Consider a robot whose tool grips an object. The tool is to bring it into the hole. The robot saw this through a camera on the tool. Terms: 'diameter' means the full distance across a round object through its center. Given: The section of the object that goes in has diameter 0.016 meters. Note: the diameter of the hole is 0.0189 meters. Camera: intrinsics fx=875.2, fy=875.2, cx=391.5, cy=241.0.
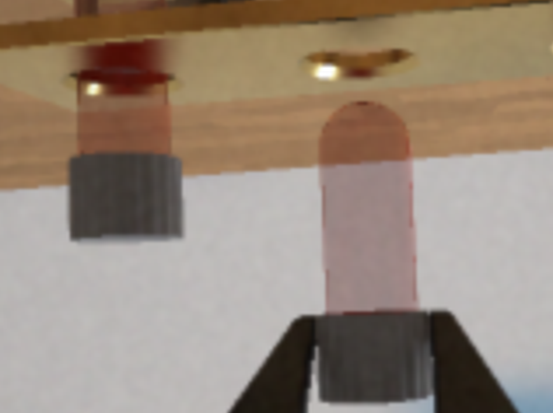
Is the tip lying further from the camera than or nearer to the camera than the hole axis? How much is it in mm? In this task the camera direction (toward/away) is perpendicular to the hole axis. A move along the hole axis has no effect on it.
Unclear from this view: somewhere between 6.0 mm nearer and 5.0 mm further. A closer look or another angle would help.
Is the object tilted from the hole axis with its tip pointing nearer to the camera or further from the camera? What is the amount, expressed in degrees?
0°
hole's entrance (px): [359, 63]
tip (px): [362, 102]
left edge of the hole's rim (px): [306, 65]
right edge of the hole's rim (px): [413, 61]
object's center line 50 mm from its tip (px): [375, 388]
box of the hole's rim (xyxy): [306, 49, 413, 76]
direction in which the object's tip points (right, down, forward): [-0.05, -1.00, 0.05]
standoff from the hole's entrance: 6.8 mm
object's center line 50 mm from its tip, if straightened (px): [374, 388]
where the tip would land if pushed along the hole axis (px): [361, 64]
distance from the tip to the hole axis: 0.6 mm
